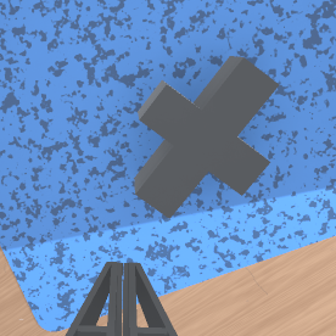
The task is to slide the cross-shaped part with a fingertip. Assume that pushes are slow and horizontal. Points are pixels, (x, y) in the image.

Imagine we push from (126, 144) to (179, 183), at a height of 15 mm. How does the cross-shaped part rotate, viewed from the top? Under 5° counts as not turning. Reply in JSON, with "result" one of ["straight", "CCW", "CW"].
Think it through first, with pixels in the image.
In the image, it goes mostly right.
The center of mass is at (200, 135).
The push's line passes below the center of mass.
Pushing right, below the center of mass, turns it counterclockwise.
Answer: {"result": "CCW"}
